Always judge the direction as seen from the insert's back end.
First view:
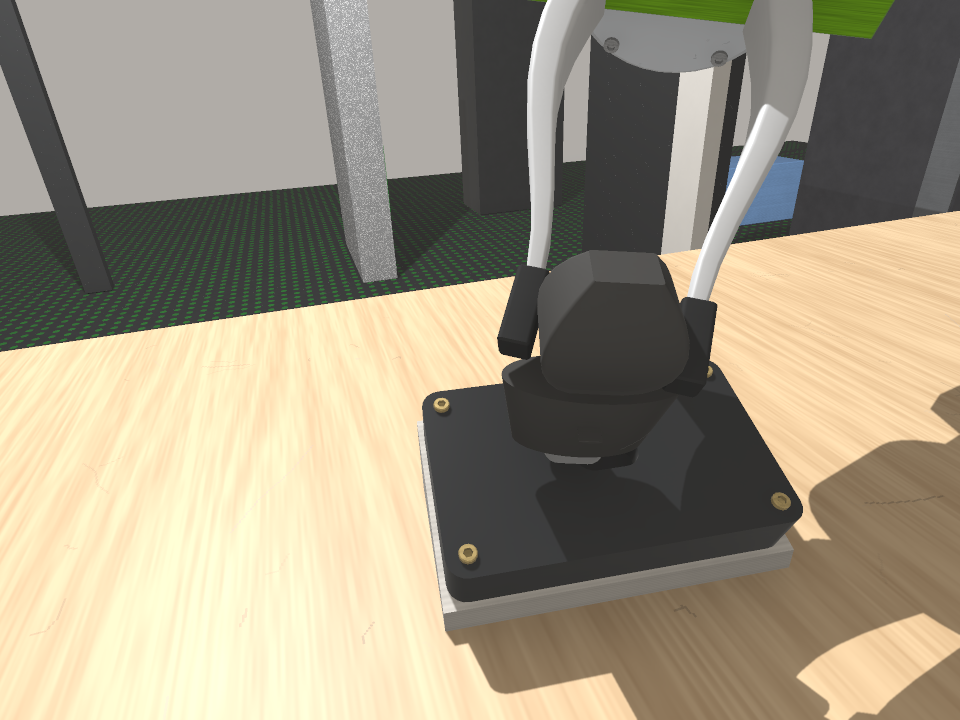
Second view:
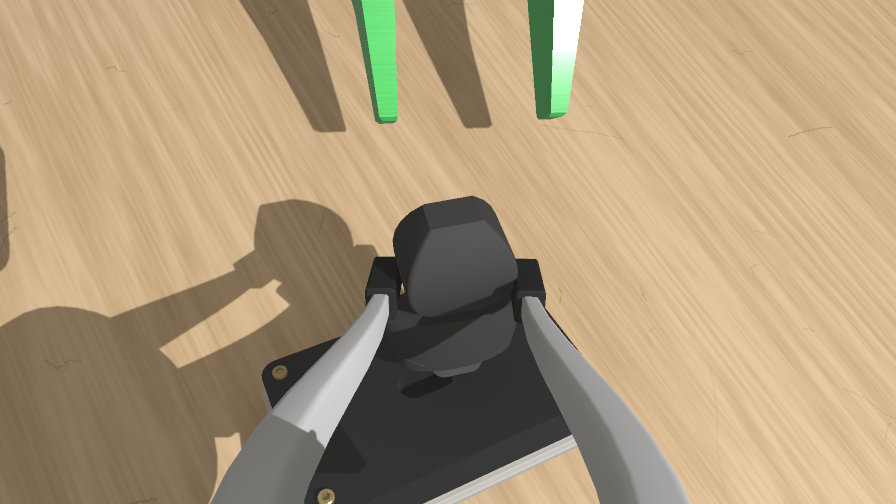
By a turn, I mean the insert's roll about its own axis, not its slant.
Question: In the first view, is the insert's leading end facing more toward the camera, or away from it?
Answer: Away
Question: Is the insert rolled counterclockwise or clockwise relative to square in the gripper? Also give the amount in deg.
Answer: Counterclockwise, 15°
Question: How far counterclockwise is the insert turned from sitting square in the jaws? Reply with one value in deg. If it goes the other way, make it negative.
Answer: 15
